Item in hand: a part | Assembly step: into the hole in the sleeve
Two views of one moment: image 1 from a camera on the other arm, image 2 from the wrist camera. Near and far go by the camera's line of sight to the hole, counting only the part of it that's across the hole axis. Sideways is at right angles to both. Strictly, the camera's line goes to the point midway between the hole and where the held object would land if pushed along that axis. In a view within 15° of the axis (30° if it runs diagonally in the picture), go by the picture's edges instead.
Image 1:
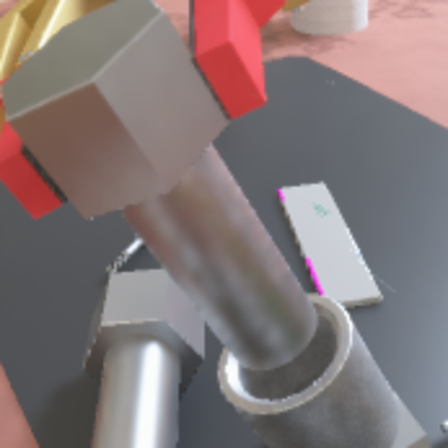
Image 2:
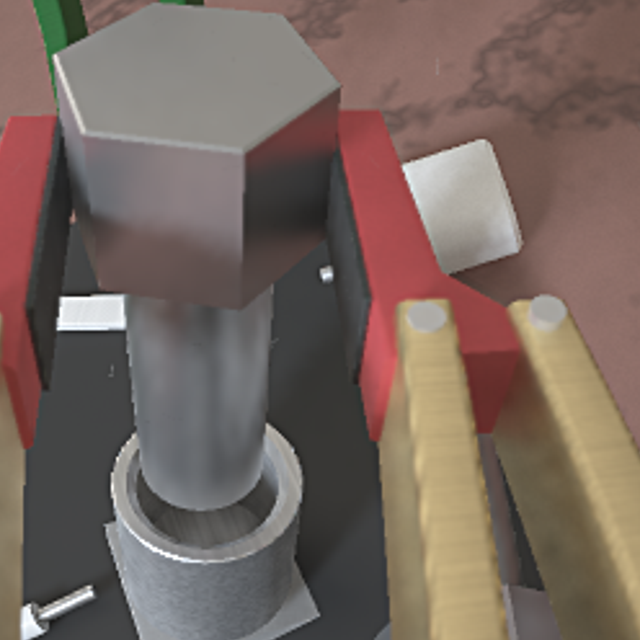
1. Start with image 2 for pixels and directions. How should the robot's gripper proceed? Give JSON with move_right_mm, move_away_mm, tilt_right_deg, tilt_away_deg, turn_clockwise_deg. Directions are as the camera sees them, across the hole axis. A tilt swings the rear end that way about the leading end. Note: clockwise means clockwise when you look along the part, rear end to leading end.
{"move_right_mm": 1.0, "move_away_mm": 0.0, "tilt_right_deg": 0, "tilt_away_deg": 0, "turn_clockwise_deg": 0}
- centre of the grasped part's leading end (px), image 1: (273, 331)
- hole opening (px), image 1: (282, 350)
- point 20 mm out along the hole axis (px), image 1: (250, 305)
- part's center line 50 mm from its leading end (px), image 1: (181, 200)
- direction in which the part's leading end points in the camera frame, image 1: [0.38, 0.56, 0.73]
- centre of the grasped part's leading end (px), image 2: (201, 458)
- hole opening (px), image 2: (207, 479)
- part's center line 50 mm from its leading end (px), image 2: (197, 290)
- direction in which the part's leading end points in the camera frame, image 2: [0.01, 0.80, 0.60]
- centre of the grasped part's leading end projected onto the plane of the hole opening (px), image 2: (202, 479)
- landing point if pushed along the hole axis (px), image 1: (285, 348)
